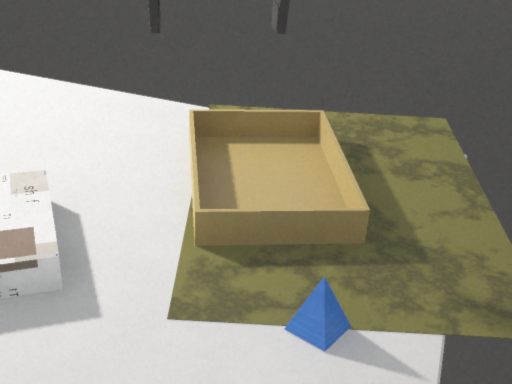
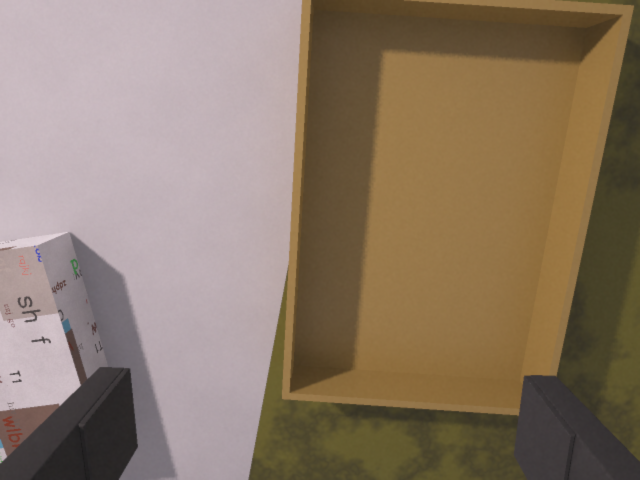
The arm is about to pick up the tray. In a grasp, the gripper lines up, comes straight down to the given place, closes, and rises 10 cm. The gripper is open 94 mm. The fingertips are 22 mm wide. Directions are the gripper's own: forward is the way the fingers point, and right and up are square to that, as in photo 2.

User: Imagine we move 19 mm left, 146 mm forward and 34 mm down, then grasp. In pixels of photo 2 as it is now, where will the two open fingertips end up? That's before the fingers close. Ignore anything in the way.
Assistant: [210, 308] and [376, 311]

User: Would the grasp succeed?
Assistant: Yes.
